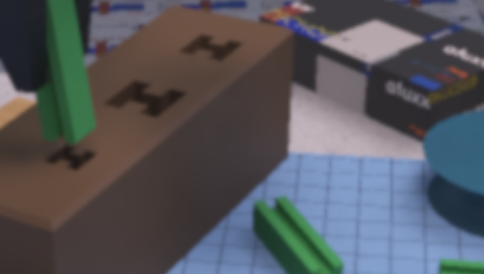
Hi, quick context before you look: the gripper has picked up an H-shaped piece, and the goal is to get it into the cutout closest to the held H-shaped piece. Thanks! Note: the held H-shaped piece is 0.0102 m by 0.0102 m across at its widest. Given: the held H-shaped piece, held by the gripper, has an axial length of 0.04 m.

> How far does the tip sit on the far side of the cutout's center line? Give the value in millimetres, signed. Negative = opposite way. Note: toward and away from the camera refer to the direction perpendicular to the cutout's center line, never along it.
1
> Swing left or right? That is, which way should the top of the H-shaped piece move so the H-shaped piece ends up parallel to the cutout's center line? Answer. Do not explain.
right
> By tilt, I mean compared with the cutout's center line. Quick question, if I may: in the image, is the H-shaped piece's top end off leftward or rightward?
It is off 8° leftward.
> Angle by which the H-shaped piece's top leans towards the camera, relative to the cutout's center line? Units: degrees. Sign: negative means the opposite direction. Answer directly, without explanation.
-4
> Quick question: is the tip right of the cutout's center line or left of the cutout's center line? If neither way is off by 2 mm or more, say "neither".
neither
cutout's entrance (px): (70, 156)
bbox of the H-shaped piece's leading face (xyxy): [47, 127, 93, 143]
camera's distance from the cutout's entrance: 38.1 cm
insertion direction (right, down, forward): [0.07, 0.86, 0.51]
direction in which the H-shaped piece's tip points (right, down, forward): [0.20, 0.88, 0.43]
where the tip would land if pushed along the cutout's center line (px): (71, 155)
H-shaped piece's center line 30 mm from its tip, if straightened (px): (65, 31)
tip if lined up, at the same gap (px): (69, 136)
